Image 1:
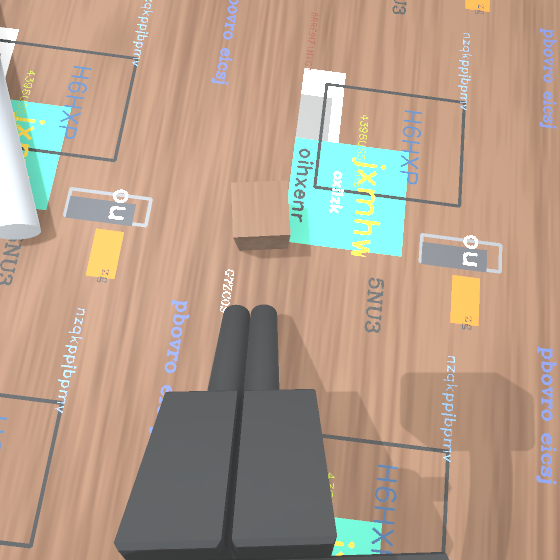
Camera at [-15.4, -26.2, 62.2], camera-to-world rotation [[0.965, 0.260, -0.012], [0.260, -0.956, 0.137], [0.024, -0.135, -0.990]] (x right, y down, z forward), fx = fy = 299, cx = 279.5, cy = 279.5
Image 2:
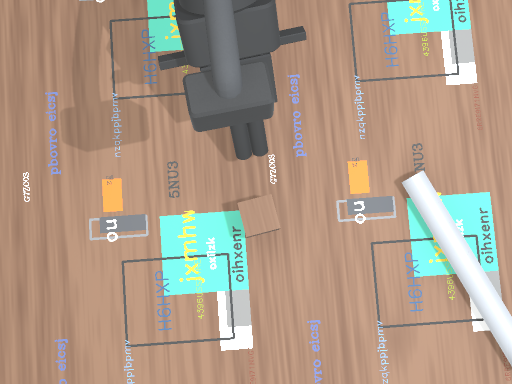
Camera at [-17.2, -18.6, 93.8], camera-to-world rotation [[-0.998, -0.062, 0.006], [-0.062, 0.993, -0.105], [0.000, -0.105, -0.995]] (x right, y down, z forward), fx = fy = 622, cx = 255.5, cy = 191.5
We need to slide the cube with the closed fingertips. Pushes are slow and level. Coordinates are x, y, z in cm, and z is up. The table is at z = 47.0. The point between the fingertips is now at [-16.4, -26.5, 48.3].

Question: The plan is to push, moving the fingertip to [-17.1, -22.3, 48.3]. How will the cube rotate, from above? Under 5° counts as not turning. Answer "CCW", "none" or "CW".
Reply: none

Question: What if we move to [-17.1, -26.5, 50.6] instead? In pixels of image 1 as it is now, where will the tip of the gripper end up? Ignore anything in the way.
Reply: [229, 316]
